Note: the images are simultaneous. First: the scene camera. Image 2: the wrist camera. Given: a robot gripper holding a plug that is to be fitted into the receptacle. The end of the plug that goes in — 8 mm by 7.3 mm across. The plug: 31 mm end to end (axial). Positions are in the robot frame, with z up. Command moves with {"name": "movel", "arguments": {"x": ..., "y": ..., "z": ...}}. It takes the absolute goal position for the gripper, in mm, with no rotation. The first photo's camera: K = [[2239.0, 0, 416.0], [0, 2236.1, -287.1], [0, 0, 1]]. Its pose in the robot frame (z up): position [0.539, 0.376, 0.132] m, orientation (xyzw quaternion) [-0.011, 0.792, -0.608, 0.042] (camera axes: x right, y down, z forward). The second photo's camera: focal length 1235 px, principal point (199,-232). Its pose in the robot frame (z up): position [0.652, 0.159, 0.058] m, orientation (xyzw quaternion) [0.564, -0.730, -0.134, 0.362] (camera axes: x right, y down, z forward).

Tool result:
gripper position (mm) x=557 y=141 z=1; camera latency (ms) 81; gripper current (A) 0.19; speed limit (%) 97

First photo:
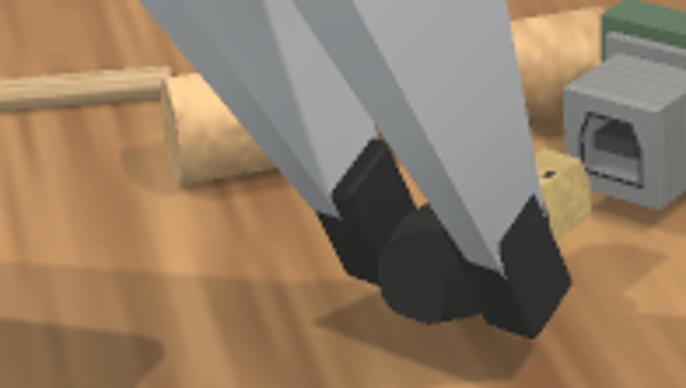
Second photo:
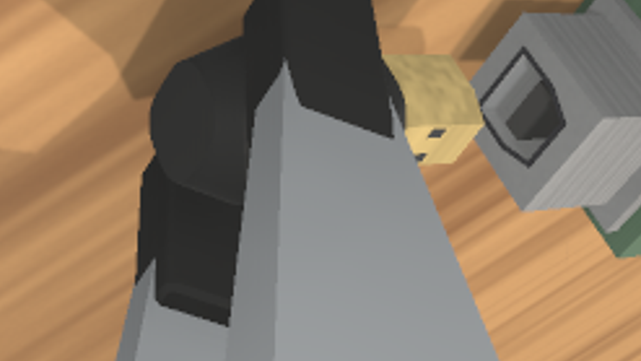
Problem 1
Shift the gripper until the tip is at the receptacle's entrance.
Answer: {"name": "movel", "arguments": {"x": 551, "y": 132, "z": 1}}
